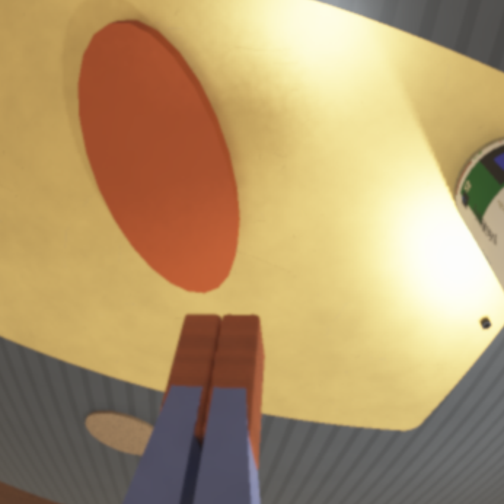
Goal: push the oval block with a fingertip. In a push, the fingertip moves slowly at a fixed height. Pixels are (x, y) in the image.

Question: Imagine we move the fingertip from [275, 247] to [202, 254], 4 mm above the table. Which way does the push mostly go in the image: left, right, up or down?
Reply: left

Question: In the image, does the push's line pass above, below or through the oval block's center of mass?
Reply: Below it

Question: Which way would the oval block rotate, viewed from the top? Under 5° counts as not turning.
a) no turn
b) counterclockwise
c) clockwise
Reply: c
